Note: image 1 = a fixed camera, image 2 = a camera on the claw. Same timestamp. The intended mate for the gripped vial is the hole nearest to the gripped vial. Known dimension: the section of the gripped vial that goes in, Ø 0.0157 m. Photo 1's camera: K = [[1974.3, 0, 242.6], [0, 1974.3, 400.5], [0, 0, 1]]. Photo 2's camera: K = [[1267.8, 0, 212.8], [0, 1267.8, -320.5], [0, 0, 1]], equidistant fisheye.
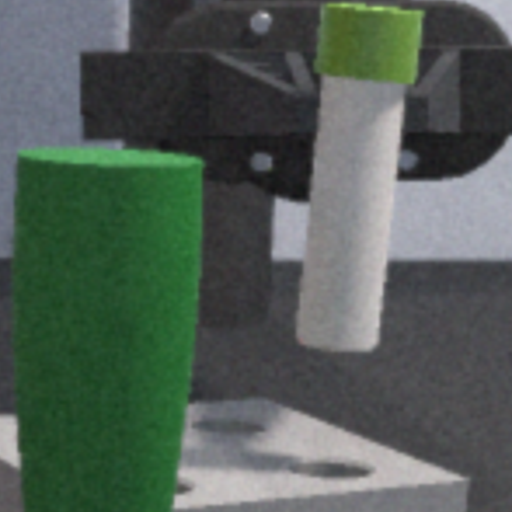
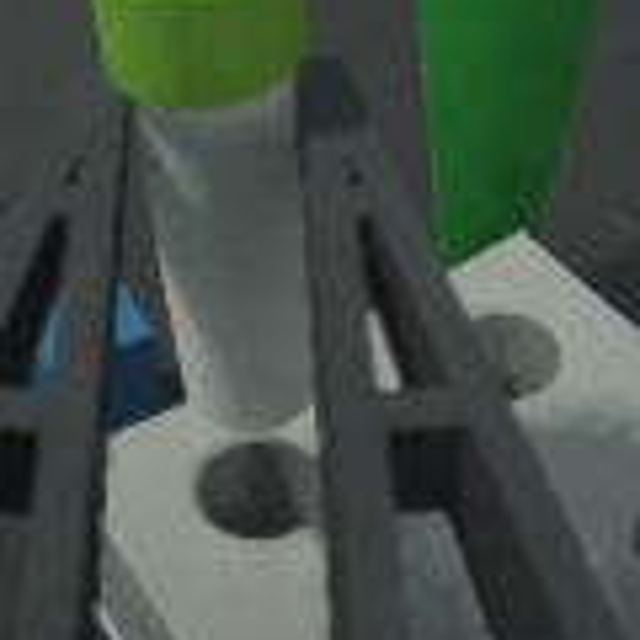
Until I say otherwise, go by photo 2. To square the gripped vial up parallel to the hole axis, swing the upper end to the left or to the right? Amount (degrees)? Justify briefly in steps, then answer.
Tip at (254, 385)
50 mm back along its center line: (206, 56)
If it were straight, that would be at (230, 62)
The difference has a component of 23.8 px to the left
At about 10.81 px/mm, that's 23.8 / 10.81 = 2.2 mm
Its upper end leans asin(2.2 / 50) = 3° that way, so its tip points to the right
So: Right, 3 deg
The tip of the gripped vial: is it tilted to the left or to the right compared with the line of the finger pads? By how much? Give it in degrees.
Right, 6 deg
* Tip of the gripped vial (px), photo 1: (335, 344)
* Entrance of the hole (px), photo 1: (329, 467)
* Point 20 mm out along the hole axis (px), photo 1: (335, 366)
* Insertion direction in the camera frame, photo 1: [-0.05, 0.98, 0.21]
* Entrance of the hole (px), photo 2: (261, 484)
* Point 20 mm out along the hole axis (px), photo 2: (255, 399)
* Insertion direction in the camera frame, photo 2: [0.06, 0.93, 0.36]
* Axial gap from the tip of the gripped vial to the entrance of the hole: 24.2 mm
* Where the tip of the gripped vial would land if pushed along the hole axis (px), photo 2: (262, 490)
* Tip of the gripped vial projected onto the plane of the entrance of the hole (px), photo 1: (328, 466)
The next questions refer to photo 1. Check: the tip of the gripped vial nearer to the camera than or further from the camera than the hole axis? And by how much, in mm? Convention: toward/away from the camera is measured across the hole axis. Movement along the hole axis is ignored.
Further, 1.0 mm
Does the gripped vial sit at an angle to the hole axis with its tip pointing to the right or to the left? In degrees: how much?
Left, 3 deg
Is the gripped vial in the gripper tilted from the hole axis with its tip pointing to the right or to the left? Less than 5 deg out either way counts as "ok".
ok
